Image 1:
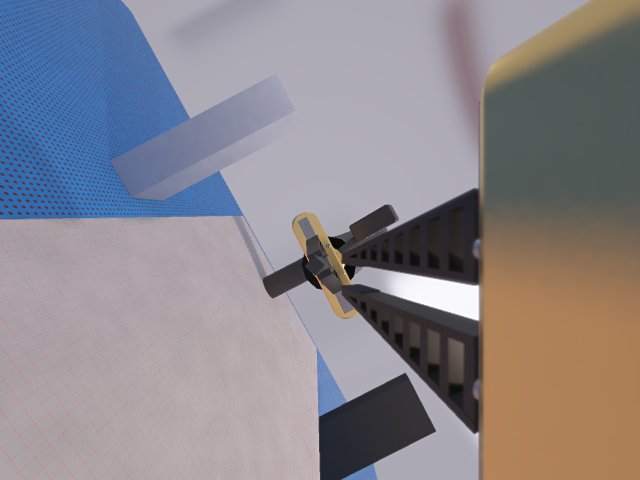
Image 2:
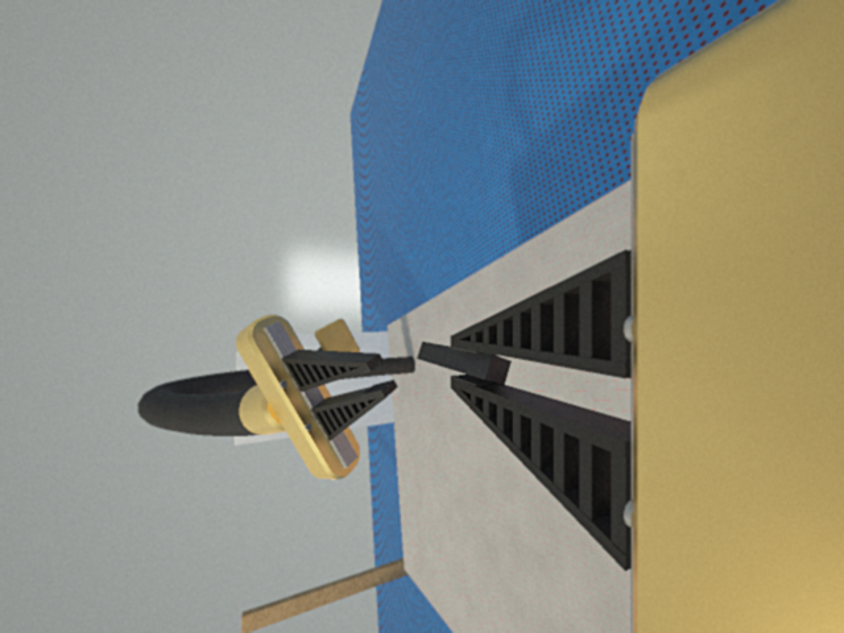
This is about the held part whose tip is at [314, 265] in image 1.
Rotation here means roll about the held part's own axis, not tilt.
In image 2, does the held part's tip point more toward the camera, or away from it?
Away

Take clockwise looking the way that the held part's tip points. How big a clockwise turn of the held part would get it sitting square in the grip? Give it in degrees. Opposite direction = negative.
-20
